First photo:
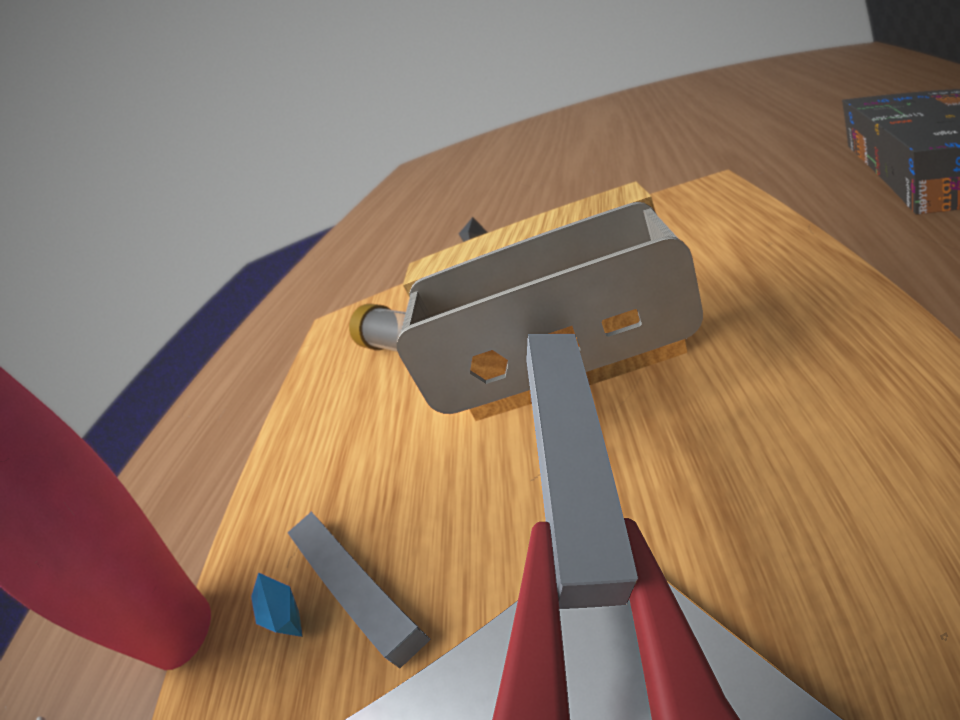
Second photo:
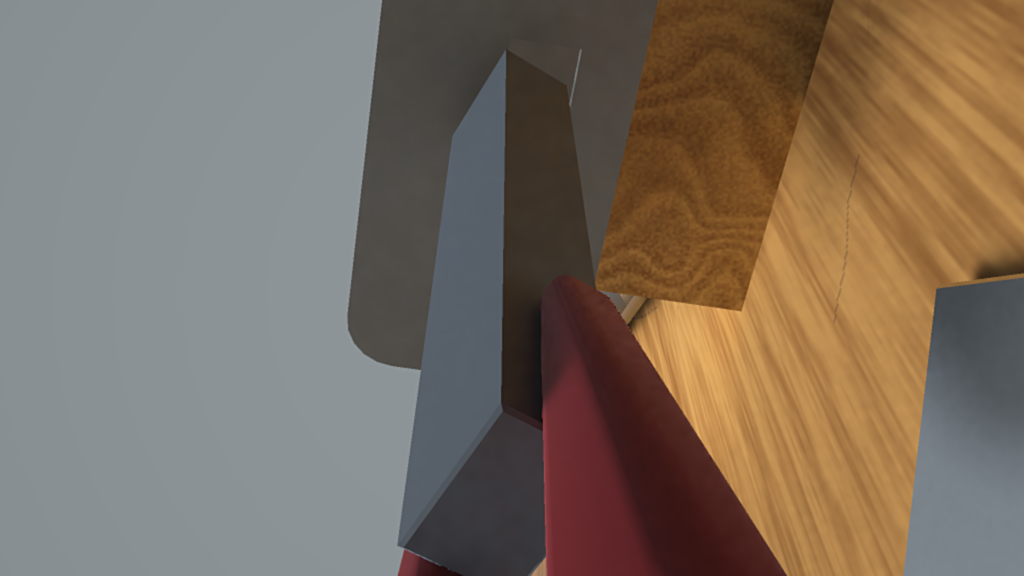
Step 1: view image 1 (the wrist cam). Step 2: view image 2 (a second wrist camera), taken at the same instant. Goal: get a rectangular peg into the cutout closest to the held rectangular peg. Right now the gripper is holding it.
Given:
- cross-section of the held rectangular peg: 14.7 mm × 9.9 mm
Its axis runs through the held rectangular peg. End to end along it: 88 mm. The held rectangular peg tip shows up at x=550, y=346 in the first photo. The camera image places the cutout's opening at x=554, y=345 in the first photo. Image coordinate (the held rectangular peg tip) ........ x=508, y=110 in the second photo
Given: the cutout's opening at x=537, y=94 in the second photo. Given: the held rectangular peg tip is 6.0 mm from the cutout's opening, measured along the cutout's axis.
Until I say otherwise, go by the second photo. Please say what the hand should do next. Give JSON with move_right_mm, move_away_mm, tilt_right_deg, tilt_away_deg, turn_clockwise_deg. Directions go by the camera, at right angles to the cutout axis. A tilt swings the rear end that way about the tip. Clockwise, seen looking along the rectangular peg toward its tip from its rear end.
{"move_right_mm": 4.1, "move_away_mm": -0.2, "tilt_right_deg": 0, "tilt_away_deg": 0, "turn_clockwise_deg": -22}
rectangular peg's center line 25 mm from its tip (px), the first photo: x=560, y=395
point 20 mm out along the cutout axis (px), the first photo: x=562, y=381
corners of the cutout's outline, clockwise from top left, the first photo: x=528, y=340, x=572, y=325, x=580, y=350, x=538, y=364
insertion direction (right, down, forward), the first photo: [0.00, -0.56, 0.83]
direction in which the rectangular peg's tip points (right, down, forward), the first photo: [0.00, -0.56, 0.83]
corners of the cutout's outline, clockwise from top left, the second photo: x=510, y=37, x=581, y=49, x=562, y=148, x=494, y=137
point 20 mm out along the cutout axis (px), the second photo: x=540, y=142
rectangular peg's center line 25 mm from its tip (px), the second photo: x=508, y=177
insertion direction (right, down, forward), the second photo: [0.00, -0.47, 0.88]
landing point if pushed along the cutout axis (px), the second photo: x=509, y=96
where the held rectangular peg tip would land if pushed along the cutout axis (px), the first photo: x=548, y=336

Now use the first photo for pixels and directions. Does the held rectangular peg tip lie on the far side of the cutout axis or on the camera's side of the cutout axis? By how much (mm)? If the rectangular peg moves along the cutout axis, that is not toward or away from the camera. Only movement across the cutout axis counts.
3.8 mm to the camera's side

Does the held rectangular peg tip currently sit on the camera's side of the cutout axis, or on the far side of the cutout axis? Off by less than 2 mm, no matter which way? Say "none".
camera's side
